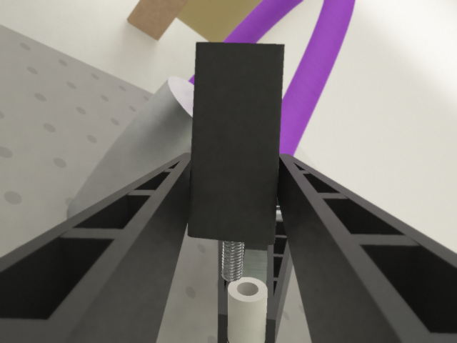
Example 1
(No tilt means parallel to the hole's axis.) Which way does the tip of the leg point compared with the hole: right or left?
Left
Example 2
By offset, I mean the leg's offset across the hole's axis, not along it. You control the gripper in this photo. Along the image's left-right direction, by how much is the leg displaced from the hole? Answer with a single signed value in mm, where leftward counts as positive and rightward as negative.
+6.5 mm
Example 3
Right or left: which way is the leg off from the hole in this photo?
It's off to the left.
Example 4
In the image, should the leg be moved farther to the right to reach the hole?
Yes
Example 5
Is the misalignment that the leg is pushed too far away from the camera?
No
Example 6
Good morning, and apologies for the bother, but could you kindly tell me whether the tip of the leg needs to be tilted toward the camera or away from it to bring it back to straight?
Toward
